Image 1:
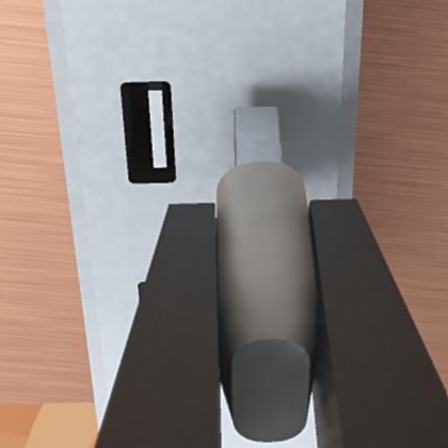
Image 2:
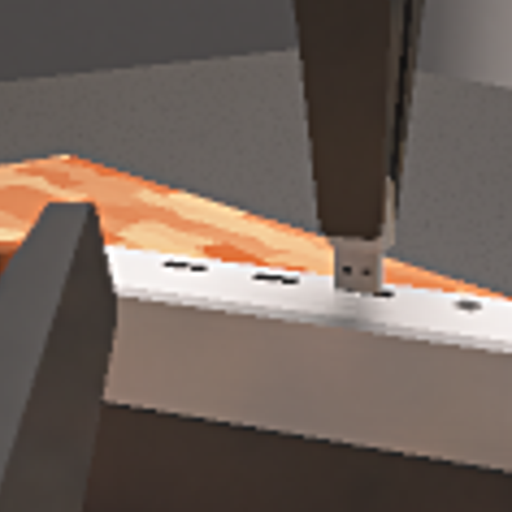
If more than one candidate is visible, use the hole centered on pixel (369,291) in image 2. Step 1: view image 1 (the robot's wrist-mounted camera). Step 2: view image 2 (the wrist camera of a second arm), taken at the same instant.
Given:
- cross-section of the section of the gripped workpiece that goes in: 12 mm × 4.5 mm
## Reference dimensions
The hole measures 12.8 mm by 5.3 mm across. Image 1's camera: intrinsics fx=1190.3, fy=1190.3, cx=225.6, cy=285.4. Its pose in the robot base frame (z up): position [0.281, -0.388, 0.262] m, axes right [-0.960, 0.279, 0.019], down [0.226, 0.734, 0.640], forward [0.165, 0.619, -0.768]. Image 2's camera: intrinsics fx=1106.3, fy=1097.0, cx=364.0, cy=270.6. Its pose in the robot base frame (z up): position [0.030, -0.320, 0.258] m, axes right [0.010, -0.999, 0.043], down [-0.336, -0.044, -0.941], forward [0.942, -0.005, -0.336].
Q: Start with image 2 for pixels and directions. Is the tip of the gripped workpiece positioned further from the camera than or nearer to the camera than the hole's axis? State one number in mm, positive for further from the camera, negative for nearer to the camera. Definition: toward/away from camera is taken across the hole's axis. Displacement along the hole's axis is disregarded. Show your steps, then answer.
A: Image 2: tip at [359, 289], hole at [369, 291]
Image 1: tip at [256, 154], hole at [149, 134]
Let g be the gap along the axis, d the offset away from image 2's camera, and s the offset to the right in image 2
s ≈ -2.8 mm
In image 2 it looks 0.4 mm out along the axis: 0.94 g + 0.35 d = 0.4
In image 1 it looks 11.2 mm across the axis (right is positive): -0.93 d - 0.36 s = 11.2
Solving: g = 4.5 mm, d = -11.0 mm
Answer: -11.0

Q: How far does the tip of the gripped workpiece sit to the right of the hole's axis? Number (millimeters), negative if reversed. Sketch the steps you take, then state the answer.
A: Tip at [359, 289], hole at [369, 291]
Gap along the axis ≈ 4.5 mm
Pushed straight in, it lands at [358, 306]
Its miss has a component of 10.6 px to the left
Scale that way ≈ 3.81 px/mm
Offset = 10.6 / 3.81 = 2.8 mm
Answer: -2.8

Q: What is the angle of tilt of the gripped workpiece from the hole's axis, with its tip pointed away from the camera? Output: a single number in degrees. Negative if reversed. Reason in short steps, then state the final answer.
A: If it were straight, the gripped workpiece would be seen about 69° from end-on
It's seen about 70° from end-on
Its tail end leans 70 - 69 = 1° further from the camera, so its tip points nearer to the camera
Answer: -1
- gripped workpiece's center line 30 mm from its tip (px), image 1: [268, 362]
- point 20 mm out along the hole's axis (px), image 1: [142, 250]
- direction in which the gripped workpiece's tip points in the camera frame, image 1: [-0.02, -0.67, 0.74]
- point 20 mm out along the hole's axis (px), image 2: [373, 220]
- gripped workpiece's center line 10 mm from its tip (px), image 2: [359, 253]
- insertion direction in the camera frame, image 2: [-0.04, 0.94, 0.34]
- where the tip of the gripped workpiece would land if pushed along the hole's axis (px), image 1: [254, 130]
